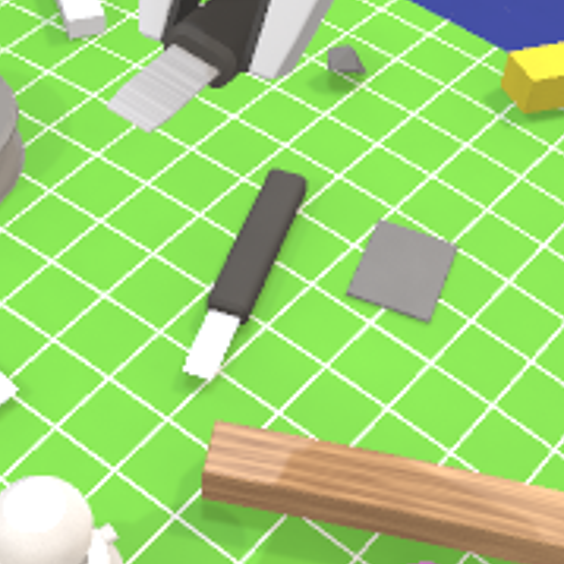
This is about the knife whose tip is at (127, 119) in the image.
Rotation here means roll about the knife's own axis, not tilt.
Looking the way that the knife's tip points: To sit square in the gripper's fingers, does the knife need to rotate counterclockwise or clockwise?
Clockwise
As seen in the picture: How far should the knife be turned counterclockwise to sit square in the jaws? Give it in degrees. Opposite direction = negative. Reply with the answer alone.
14
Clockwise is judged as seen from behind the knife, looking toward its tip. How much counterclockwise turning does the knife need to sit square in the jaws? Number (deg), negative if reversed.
-14
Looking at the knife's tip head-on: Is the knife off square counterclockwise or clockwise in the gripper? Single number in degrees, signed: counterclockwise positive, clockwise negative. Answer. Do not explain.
-14
